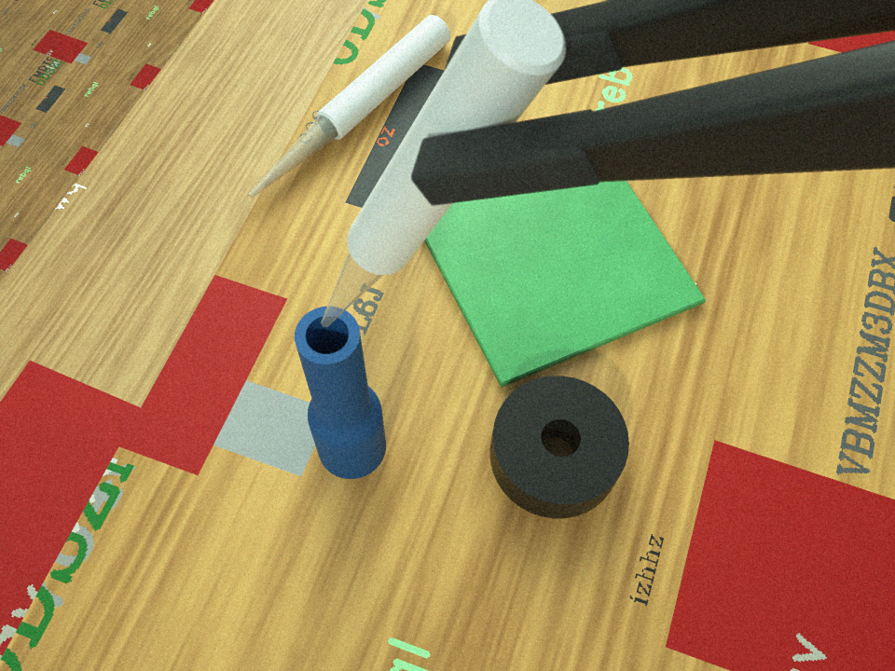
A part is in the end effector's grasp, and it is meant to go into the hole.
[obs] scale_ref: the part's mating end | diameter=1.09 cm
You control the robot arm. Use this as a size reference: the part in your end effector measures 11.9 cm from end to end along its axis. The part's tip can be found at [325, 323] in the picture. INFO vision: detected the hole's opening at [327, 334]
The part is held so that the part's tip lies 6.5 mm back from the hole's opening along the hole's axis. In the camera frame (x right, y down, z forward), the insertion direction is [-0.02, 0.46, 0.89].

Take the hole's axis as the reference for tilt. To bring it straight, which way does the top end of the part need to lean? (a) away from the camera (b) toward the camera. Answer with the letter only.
a

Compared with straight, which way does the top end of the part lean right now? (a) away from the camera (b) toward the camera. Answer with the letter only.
b

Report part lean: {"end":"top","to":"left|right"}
{"end":"top","to":"right"}

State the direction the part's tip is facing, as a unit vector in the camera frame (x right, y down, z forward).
[-0.37, 0.36, 0.86]

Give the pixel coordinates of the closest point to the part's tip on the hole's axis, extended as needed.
[324, 323]

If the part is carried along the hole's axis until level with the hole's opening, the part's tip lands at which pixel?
[327, 334]
